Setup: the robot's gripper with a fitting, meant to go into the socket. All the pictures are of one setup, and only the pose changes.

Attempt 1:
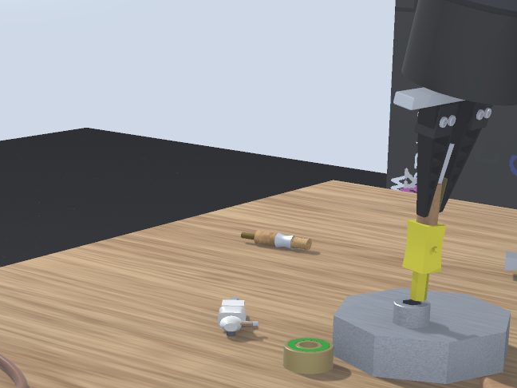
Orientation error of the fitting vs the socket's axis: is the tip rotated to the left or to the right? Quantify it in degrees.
3 degrees left

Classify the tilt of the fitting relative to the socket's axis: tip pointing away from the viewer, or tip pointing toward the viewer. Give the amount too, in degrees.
1 degree toward

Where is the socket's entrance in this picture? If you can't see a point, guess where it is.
(412, 302)

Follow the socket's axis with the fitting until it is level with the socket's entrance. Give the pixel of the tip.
(417, 303)

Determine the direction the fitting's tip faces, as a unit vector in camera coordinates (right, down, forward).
[-0.09, 0.97, 0.23]

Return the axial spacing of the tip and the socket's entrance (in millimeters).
2

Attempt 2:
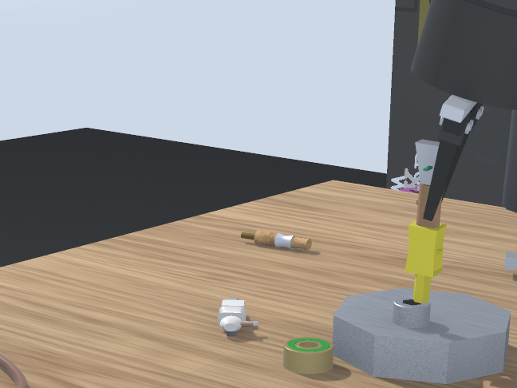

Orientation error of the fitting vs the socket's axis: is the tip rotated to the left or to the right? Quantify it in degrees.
2 degrees left

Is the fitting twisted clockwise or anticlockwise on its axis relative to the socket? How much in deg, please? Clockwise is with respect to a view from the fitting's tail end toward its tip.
8 degrees anticlockwise

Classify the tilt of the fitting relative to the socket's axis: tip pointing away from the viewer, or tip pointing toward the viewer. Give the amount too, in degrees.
3 degrees away

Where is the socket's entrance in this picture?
(412, 302)

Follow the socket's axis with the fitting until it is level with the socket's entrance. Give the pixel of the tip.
(420, 306)

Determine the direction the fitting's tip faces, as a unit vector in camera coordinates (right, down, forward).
[-0.06, 0.95, 0.31]

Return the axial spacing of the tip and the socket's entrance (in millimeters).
3
